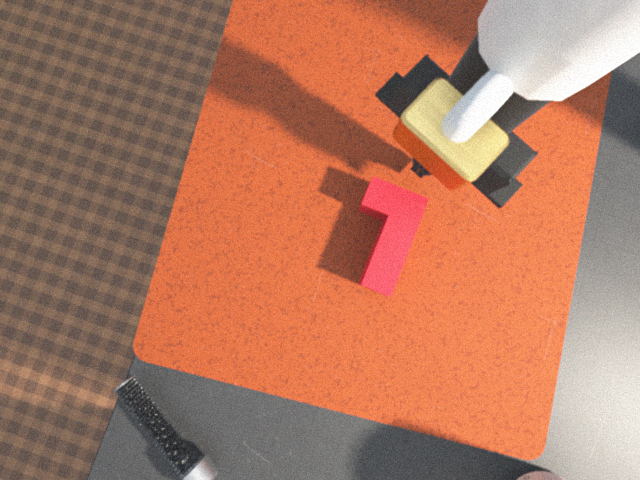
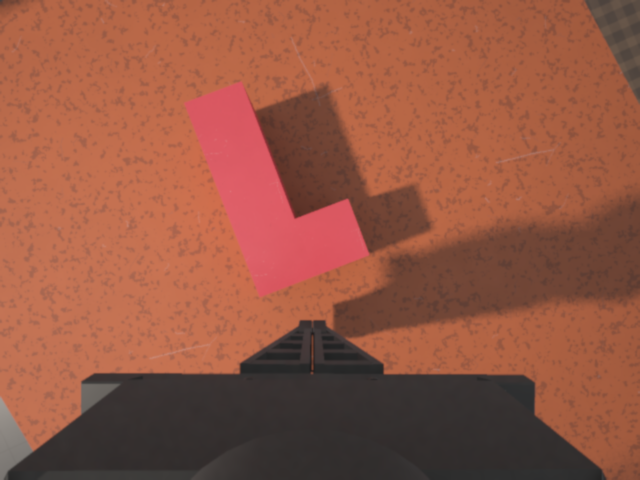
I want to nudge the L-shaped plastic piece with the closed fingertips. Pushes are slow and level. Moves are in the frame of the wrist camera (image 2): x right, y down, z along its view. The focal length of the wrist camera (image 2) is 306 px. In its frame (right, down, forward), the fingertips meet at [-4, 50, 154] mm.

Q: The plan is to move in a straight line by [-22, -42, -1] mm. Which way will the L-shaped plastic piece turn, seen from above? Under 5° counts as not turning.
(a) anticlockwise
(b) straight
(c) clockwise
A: c

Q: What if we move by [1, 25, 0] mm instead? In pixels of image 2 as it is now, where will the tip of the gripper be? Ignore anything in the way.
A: [315, 387]

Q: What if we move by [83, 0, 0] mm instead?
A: [476, 338]

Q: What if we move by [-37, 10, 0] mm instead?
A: [238, 357]
